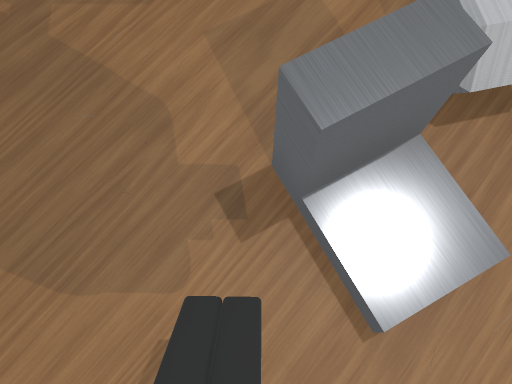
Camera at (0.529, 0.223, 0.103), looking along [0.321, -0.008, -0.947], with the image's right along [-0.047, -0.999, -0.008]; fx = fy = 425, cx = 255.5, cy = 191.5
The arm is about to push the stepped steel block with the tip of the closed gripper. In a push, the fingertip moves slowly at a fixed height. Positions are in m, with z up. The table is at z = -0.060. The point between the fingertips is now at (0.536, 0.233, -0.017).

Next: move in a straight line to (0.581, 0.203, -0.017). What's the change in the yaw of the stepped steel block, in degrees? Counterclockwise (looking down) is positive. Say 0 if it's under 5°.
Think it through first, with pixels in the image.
The push goes from (223, 313) to (315, 155).
In the image, it goes mostly up.
The center of mass is at (372, 159). Projected to the push's height, it's at (387, 136).
The push's line passes left of the center of mass.
Pushing up, left of the center of mass, turns it clockwise.
Answer: -9

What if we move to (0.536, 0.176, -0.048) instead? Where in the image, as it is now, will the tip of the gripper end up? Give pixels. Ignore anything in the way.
(396, 309)

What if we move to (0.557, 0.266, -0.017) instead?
(105, 240)

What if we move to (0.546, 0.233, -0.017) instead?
(222, 273)

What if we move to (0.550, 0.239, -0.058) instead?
(215, 278)
